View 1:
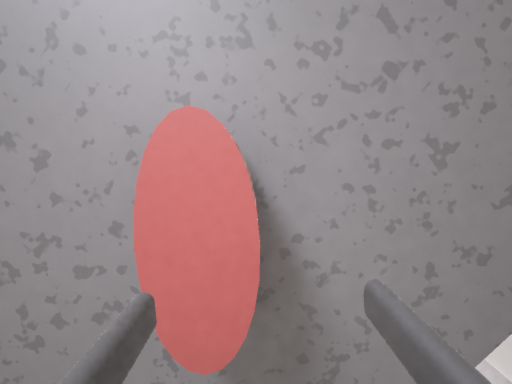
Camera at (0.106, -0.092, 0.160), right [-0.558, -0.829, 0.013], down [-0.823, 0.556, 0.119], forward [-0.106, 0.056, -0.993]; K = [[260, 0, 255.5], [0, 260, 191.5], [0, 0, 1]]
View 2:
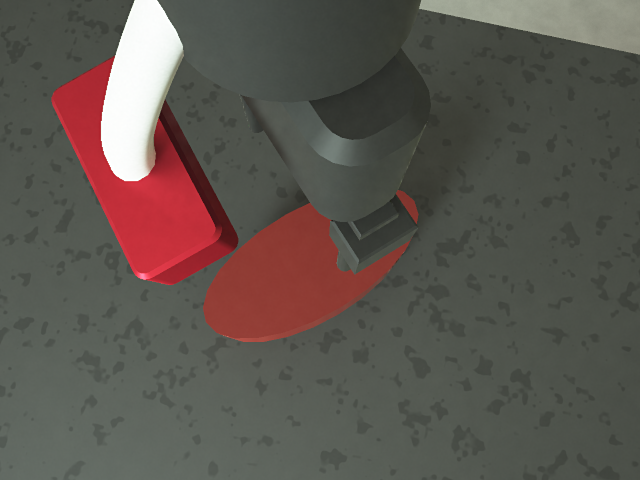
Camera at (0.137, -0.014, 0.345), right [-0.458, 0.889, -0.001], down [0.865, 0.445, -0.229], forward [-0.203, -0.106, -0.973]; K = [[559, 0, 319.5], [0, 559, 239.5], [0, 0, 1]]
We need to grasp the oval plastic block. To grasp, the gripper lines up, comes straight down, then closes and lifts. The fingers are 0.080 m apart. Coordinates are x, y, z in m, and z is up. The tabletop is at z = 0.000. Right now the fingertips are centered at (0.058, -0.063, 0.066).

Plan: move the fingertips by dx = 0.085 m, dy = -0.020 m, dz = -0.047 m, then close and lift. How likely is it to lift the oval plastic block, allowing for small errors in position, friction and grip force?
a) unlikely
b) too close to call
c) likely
a
